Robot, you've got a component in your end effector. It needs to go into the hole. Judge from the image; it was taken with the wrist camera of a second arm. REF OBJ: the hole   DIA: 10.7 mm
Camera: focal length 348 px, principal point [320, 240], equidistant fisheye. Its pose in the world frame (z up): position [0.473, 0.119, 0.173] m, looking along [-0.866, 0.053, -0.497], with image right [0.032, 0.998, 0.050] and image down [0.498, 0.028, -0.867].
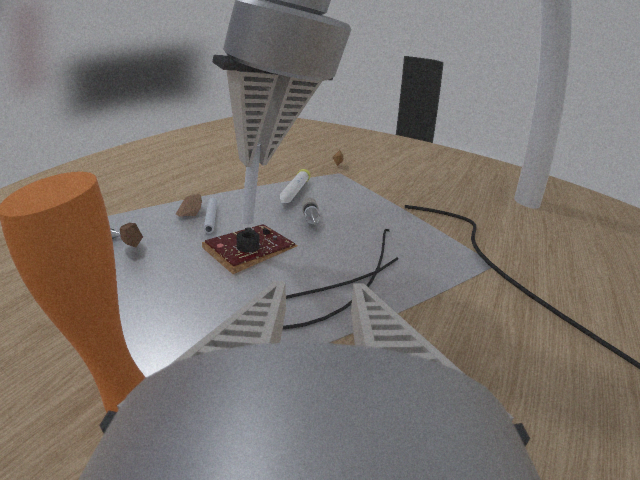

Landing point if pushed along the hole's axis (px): [247, 234]
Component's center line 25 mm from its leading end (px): [249, 194]
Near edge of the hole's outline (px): [248, 238]
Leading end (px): [247, 221]
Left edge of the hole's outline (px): [242, 235]

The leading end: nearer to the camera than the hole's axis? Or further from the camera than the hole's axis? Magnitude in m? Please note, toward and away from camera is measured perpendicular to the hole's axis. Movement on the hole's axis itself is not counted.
0.0017 m further

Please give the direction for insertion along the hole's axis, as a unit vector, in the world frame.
[0.05, -0.06, -1.00]
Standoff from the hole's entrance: 0.0122 m
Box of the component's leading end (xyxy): [241, 219, 253, 224]
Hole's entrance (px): [248, 235]

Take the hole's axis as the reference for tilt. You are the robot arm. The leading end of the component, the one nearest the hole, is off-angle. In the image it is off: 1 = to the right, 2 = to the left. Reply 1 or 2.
2

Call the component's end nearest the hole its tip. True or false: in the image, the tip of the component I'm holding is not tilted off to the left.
False

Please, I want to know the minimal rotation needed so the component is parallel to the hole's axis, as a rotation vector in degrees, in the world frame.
[3, 2, 0]
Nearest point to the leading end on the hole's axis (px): [248, 222]
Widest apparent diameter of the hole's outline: 12 px
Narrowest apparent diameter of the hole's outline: 5 px
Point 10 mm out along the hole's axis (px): [248, 225]
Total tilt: 4°
